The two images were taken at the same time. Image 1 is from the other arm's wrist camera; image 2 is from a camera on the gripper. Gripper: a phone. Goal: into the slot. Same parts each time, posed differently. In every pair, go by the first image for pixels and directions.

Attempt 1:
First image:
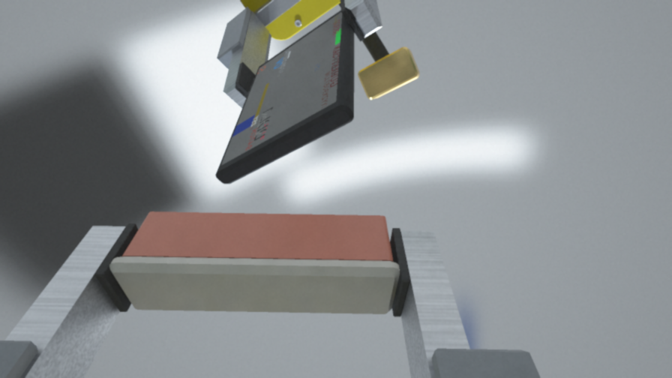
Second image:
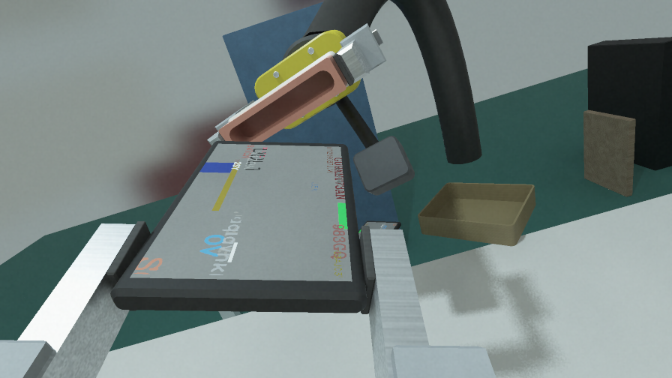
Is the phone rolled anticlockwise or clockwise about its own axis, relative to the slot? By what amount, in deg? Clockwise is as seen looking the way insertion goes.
clockwise, 34°

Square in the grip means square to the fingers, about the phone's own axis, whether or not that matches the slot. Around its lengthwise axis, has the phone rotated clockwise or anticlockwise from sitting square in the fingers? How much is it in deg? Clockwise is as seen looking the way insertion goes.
0°

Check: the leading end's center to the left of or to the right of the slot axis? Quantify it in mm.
left, 3.6 mm

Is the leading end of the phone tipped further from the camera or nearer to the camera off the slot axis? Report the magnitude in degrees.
further, 8°

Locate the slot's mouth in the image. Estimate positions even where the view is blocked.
[269, 233]

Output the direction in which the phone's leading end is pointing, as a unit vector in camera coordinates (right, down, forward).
[-0.05, 0.73, -0.68]

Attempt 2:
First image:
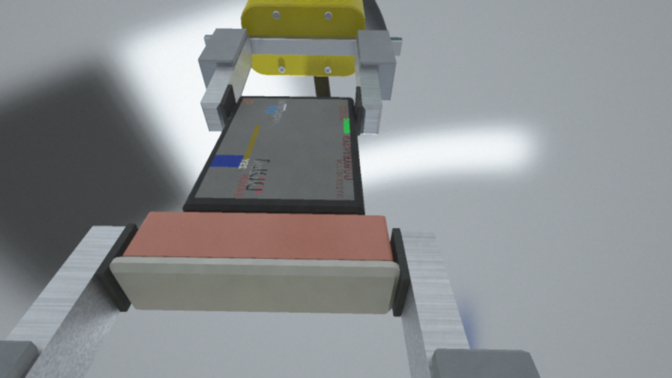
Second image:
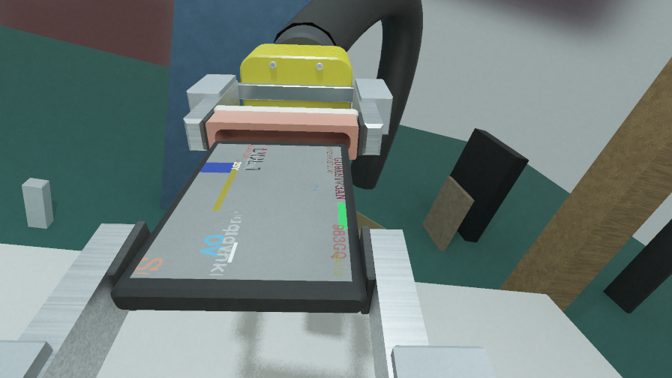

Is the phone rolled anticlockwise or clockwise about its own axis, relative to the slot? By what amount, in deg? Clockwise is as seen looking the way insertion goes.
0°

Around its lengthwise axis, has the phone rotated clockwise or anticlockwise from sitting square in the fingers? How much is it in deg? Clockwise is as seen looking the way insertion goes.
0°

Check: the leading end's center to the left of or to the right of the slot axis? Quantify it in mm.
0.0 mm

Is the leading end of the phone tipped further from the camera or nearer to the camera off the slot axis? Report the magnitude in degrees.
0°

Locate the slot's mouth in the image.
[269, 233]

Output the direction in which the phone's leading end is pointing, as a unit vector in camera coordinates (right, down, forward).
[-0.01, 0.64, -0.77]
